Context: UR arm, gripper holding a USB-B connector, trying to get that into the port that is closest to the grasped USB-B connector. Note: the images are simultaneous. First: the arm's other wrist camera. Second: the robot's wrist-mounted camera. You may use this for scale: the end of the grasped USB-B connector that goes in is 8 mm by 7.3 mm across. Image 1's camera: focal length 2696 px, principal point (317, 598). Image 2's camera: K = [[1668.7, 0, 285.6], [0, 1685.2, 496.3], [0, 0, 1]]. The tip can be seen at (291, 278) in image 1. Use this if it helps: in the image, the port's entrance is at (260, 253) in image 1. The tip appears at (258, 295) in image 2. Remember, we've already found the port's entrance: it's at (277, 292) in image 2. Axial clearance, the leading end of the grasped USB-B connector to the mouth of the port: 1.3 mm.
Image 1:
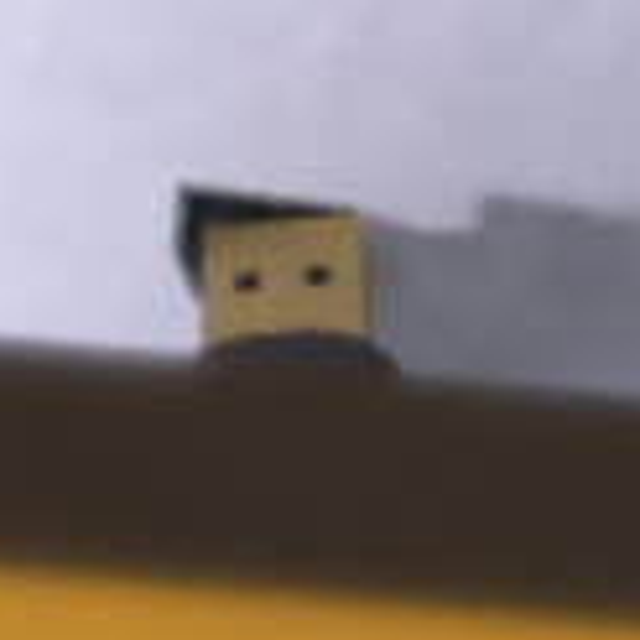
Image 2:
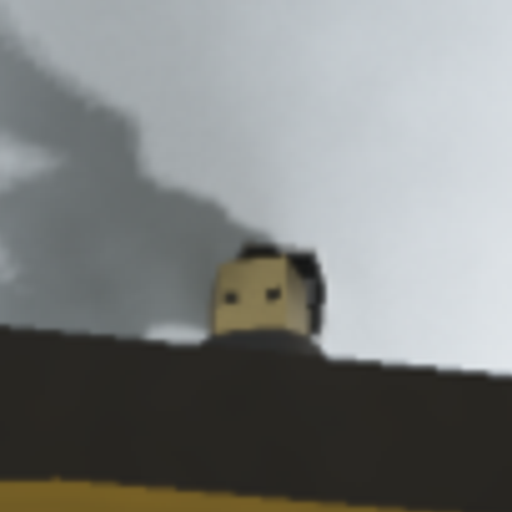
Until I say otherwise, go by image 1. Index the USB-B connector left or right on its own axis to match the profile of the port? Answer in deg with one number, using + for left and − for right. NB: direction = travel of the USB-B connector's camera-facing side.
-12
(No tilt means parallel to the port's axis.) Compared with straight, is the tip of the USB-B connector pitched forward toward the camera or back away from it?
The tip is pitched back away from the camera.
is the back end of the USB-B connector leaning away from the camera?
no
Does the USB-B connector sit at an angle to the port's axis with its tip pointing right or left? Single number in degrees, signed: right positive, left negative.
-4
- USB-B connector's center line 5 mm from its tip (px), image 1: (290, 332)
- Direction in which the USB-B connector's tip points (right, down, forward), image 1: [0.00, -0.64, 0.77]
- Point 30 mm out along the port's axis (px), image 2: (319, 441)
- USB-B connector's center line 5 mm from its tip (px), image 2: (257, 329)
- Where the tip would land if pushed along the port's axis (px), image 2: (256, 290)
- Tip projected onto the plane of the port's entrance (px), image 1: (293, 259)
